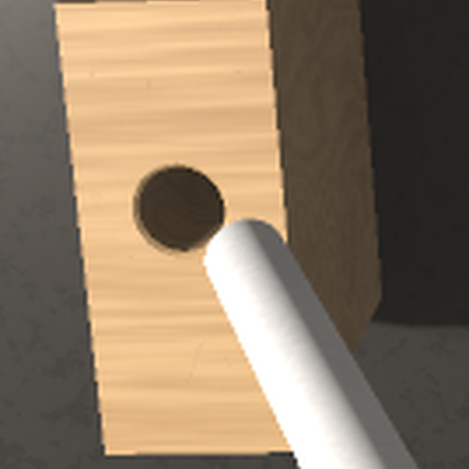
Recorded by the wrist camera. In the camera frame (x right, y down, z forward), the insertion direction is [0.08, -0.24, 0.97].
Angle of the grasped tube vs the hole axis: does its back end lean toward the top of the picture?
no
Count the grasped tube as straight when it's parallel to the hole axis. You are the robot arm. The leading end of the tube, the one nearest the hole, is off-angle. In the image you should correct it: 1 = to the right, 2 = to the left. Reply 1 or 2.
1
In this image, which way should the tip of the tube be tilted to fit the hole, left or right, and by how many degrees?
Right, 24 degrees
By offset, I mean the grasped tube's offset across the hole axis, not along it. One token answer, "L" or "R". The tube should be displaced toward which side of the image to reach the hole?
L
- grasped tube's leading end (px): (246, 257)
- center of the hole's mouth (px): (180, 210)
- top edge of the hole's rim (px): (178, 168)
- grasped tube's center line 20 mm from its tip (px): (298, 354)
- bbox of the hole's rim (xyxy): [136, 168, 224, 252]
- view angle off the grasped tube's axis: 25 deg
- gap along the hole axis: 11.8 mm
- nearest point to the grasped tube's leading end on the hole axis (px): (143, 253)
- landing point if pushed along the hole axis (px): (276, 214)
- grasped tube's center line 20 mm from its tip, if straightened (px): (184, 344)
